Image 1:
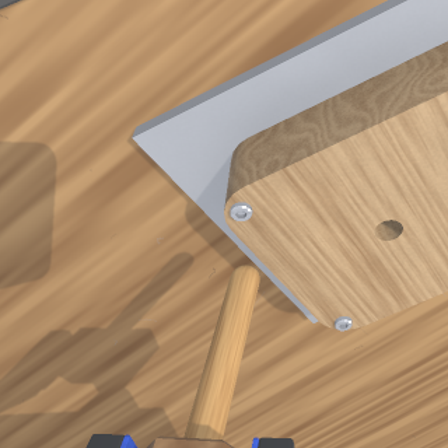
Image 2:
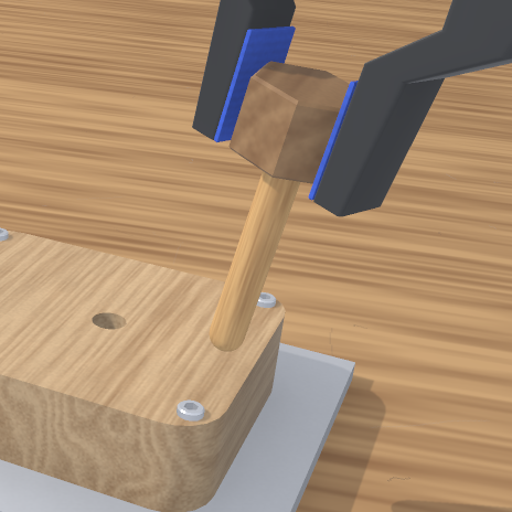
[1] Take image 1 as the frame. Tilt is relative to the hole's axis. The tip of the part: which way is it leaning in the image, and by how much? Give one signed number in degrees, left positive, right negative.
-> -9°
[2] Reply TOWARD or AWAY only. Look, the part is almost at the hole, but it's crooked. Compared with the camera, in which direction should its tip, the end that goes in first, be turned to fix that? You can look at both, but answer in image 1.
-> AWAY
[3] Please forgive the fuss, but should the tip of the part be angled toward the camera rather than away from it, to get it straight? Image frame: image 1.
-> No
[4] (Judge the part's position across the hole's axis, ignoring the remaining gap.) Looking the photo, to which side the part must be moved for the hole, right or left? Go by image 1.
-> Right
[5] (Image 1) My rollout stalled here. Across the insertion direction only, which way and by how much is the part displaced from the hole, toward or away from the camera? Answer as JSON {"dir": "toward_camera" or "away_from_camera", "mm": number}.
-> {"dir": "toward_camera", "mm": 3.7}
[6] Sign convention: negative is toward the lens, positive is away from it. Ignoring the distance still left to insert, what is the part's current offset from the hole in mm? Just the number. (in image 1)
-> -3.7
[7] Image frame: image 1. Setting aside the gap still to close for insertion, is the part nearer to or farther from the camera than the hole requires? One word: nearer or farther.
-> nearer
